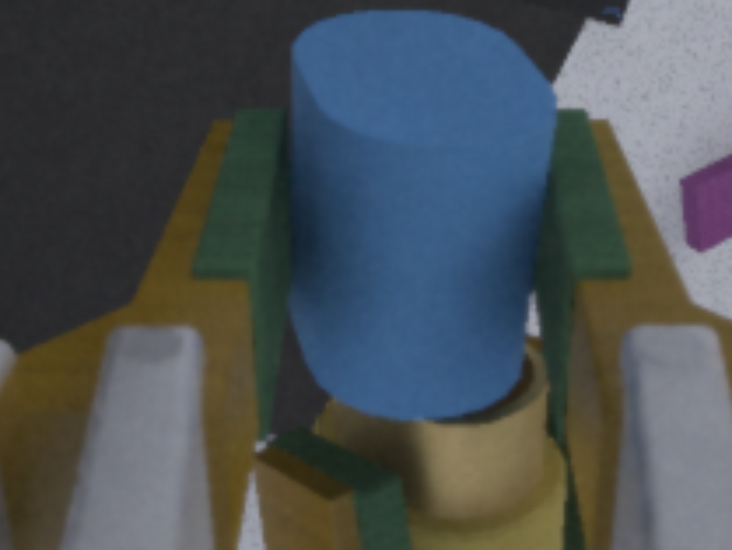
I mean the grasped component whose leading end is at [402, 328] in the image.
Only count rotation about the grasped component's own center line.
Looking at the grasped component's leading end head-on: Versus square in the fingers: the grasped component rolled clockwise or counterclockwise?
Clockwise

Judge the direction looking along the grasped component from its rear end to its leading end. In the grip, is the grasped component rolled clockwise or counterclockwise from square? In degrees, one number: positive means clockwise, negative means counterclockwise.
-16

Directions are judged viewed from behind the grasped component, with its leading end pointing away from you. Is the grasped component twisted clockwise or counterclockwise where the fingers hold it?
Counterclockwise
